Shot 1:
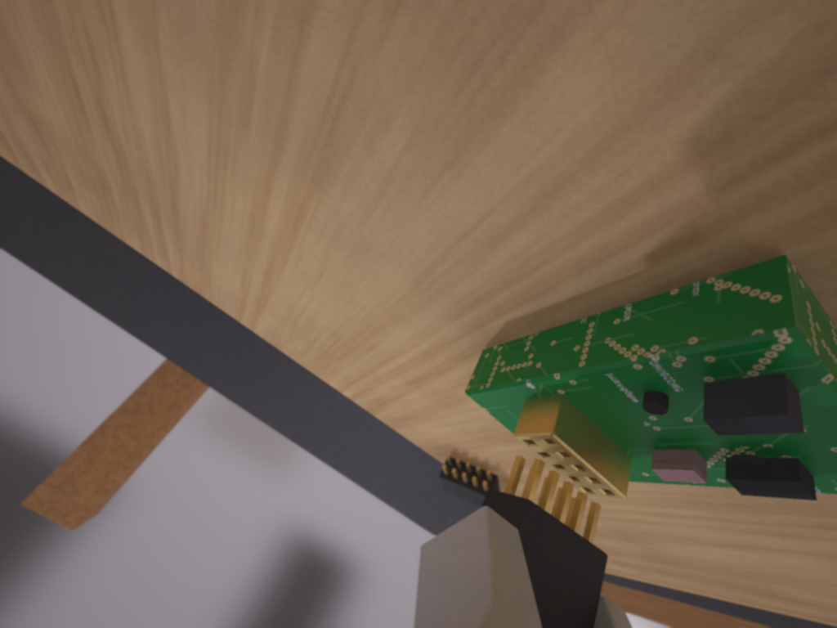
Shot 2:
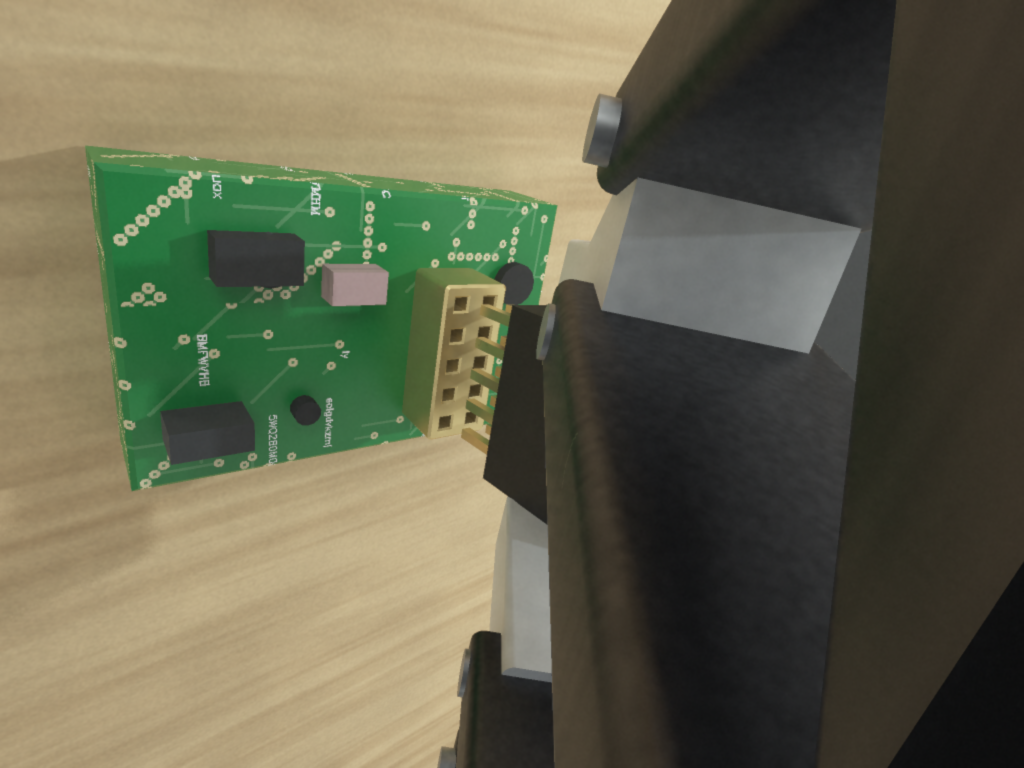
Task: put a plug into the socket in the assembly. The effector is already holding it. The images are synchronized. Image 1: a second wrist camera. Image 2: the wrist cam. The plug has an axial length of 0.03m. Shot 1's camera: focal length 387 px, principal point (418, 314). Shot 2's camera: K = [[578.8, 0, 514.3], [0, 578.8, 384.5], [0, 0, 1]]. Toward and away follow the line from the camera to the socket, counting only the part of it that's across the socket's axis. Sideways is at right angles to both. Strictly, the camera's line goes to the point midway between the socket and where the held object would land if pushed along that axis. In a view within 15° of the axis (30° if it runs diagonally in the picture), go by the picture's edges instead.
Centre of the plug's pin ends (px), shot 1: (559, 480)
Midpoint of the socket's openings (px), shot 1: (569, 467)
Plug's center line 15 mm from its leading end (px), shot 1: (539, 553)
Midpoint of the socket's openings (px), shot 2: (467, 364)
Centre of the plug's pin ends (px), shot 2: (486, 371)
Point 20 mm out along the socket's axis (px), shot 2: (544, 422)
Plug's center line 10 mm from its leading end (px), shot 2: (529, 394)
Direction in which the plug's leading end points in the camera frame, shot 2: [-0.66, -0.35, 0.66]
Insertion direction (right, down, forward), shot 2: [-0.58, -0.41, 0.70]
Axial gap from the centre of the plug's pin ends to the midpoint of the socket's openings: 3.1 mm
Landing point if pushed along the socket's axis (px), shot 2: (476, 364)
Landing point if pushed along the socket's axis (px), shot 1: (562, 467)
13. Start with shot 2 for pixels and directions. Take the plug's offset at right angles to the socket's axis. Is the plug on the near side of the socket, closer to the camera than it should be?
No
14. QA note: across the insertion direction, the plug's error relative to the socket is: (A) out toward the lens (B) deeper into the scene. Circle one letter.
B
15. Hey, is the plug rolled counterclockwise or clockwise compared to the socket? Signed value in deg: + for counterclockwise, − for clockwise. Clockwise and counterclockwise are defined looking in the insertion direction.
-3
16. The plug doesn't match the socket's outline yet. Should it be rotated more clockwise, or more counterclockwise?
It should be rotated more counterclockwise.
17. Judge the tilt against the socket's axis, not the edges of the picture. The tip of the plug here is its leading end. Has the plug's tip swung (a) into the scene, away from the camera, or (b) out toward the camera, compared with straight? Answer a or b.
b
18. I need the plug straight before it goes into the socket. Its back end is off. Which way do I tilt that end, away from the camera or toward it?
Toward the camera.
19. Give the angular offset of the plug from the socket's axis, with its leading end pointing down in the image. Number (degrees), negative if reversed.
6
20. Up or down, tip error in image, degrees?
Down 6°
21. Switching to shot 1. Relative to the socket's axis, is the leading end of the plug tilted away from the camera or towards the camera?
Towards
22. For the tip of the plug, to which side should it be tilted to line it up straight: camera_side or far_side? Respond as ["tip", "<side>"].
["tip", "far_side"]
